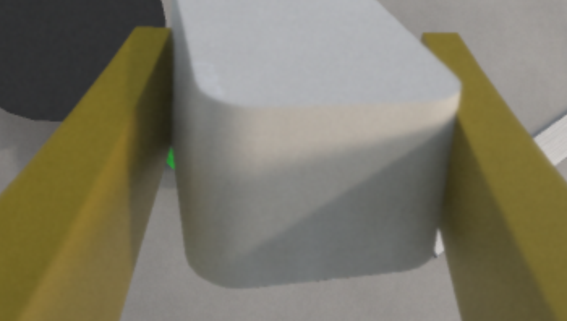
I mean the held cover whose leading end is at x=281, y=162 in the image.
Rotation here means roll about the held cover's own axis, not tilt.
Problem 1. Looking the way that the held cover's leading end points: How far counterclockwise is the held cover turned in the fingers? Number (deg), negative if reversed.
14
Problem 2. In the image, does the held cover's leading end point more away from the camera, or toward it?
away
